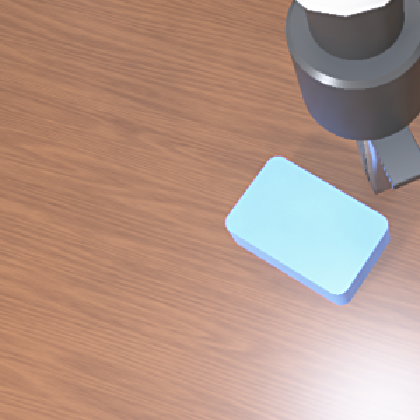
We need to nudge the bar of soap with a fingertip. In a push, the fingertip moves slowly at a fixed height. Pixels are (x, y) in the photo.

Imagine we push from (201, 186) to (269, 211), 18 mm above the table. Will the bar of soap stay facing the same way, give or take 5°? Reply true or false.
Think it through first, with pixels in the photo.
In the photo, it goes mostly right.
The center of mass is at (309, 230). Projected to the push's height, it's at (308, 226).
The push's line passes through the center of mass.
Pushing right, through the center of mass, slides it with almost no turn.
Answer: true
